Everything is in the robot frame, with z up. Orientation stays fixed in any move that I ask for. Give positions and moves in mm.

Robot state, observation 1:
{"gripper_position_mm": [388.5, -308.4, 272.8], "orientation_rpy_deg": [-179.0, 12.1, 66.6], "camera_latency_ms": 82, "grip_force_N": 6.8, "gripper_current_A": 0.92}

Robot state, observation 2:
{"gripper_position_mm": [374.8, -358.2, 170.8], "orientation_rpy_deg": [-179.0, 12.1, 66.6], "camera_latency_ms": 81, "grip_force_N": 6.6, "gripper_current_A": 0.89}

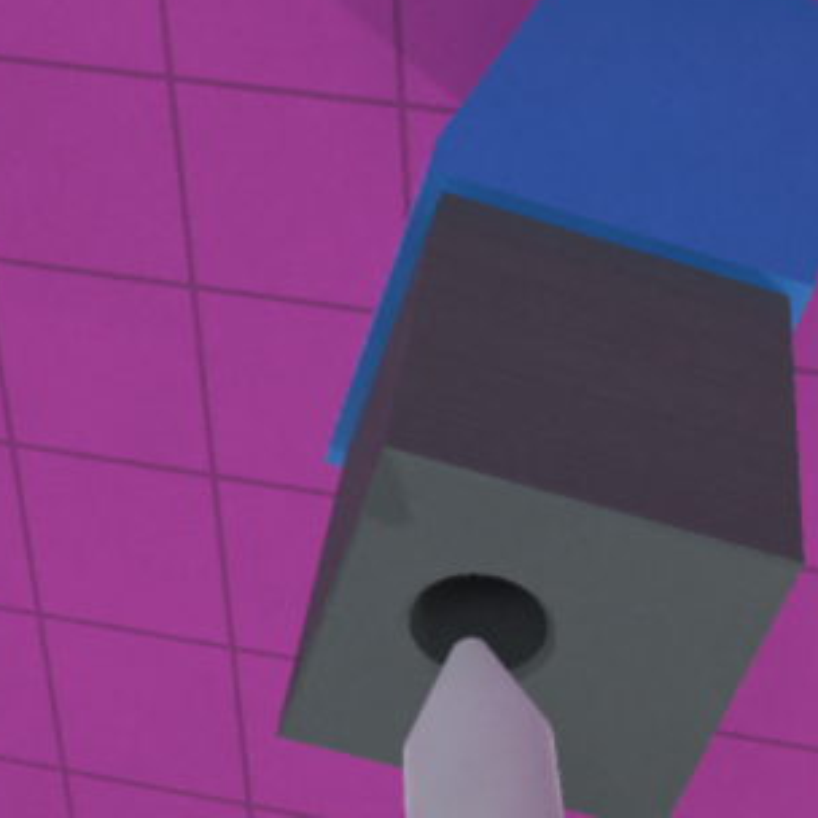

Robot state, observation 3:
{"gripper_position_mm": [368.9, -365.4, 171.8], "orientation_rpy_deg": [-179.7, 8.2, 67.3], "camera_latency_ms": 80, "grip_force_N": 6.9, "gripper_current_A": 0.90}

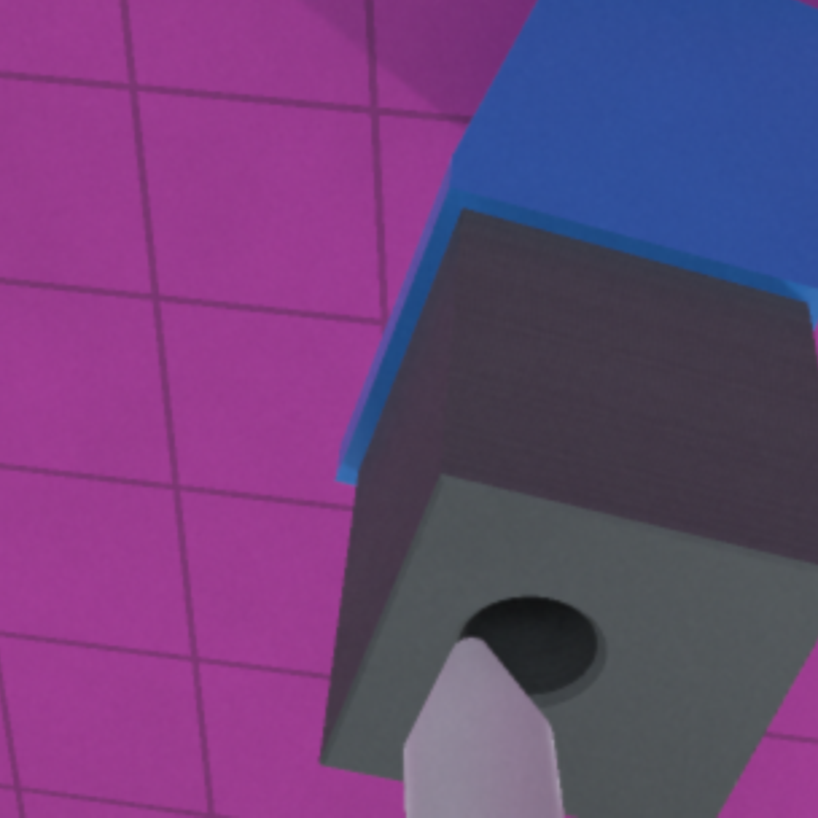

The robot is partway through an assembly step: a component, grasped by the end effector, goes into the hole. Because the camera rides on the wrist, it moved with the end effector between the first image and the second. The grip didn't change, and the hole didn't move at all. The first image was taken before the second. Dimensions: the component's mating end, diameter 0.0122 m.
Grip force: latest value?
6.9 N

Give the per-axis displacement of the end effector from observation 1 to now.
[-19.6, -57.0, -101.0]

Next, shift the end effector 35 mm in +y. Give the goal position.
[368.9, -330.4, 171.8]
